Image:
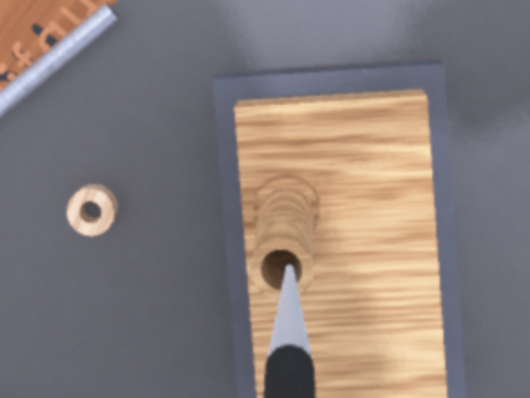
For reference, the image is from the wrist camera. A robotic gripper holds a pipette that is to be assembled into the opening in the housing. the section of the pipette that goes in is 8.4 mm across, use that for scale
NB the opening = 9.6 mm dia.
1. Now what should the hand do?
Tilt the pipette's rear end 3 degrees towards the camera, pivoting on its tip. Move the pipette 2 mm left and 1 mm away from the camera. Then push it straight in.
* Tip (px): x=289, y=268
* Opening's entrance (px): x=281, y=269
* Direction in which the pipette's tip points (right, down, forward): [0.05, -0.10, 0.99]
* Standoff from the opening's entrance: 2 mm
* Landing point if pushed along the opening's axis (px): x=289, y=265
